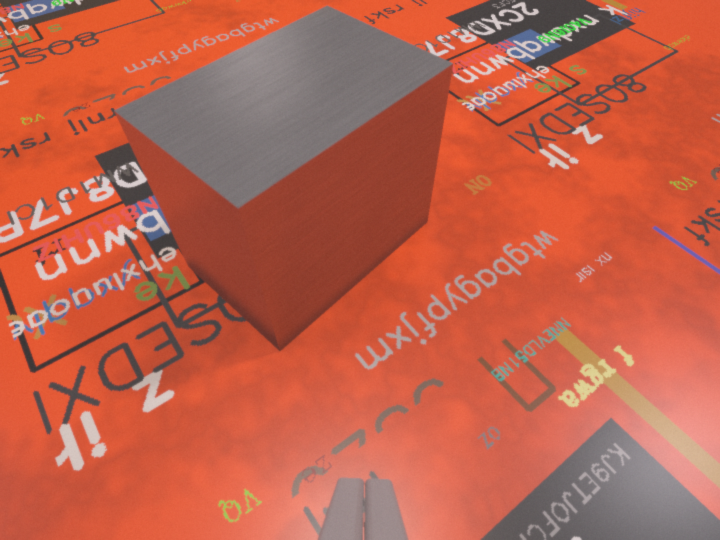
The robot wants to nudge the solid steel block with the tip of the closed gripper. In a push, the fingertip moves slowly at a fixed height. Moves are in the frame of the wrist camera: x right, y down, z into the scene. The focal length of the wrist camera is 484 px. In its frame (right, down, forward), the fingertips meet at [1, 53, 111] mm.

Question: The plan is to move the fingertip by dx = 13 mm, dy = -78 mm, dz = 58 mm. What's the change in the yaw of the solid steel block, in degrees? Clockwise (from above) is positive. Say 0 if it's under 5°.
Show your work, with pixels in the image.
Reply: The push goes from [364, 500] to [399, 198].
In the image, it goes mostly up.
The center of mass is at [303, 178]. Projected to the push's height, it's at [309, 220].
The push's line passes right of the center of mass.
Pushing up, right of the center of mass, turns it counterclockwise.
Answer: -17

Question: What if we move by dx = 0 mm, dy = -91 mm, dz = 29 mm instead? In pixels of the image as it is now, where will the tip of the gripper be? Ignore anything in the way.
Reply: [363, 138]
